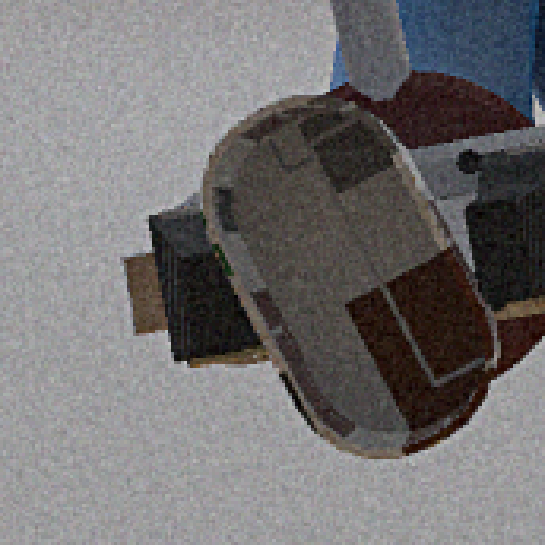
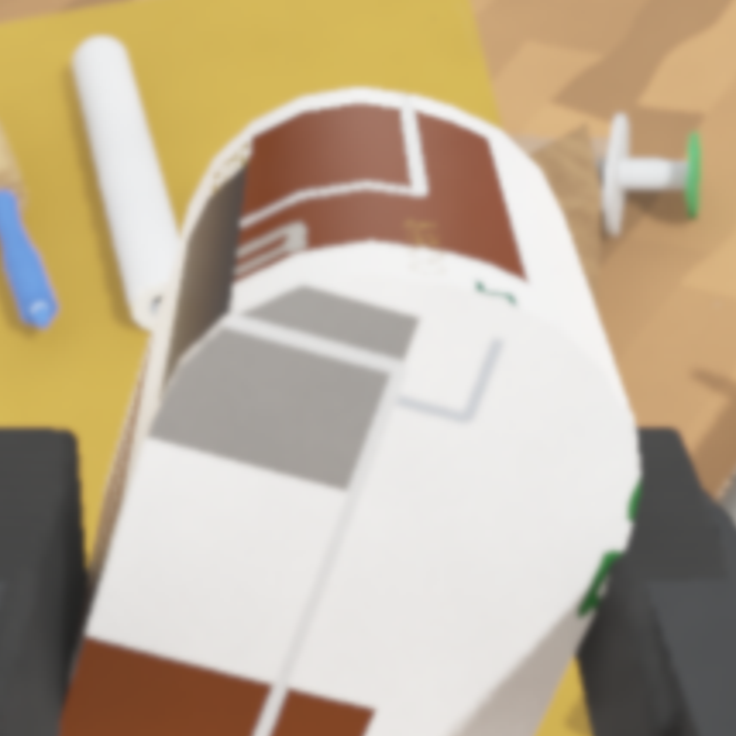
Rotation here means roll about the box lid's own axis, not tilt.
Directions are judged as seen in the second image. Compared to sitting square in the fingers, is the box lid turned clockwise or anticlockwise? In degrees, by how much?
17 degrees clockwise
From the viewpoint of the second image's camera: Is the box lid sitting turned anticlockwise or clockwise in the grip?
clockwise
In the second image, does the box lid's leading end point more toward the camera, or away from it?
away
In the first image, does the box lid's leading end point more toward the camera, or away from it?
toward
